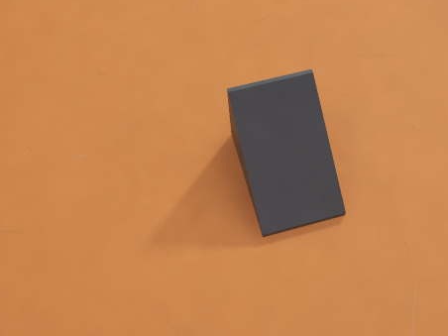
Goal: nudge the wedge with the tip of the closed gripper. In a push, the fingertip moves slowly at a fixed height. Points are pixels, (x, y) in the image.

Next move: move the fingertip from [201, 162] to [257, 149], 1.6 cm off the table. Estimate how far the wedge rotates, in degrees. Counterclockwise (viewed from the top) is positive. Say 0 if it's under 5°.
0
